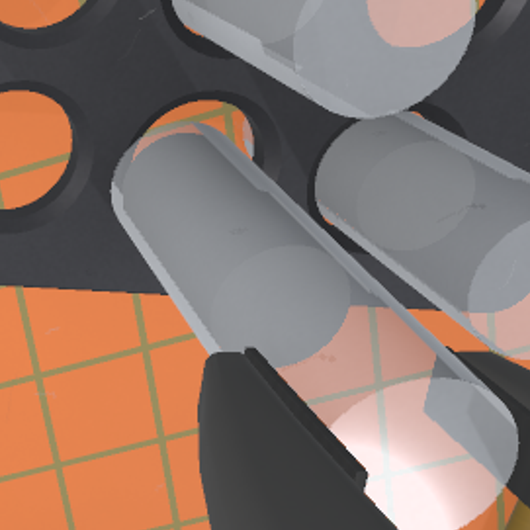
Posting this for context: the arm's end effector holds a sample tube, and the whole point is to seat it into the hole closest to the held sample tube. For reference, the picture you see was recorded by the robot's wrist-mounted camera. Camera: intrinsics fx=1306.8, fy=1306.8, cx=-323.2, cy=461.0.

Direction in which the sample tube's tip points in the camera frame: [0.06, -0.51, 0.86]
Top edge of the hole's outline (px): [213, 103]
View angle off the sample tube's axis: 25 degrees
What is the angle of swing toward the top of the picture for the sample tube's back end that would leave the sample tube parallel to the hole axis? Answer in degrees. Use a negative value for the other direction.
3
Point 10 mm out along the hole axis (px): [220, 187]
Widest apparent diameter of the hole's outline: 143 px
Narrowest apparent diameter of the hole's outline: 120 px
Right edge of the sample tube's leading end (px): [231, 182]
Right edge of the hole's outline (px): [267, 170]
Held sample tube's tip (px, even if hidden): [173, 181]
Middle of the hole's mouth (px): [200, 169]
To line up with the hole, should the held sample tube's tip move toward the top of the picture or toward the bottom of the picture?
Up
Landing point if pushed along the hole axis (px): [172, 180]
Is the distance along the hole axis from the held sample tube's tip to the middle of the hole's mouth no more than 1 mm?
Yes
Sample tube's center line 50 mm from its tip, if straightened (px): [290, 297]
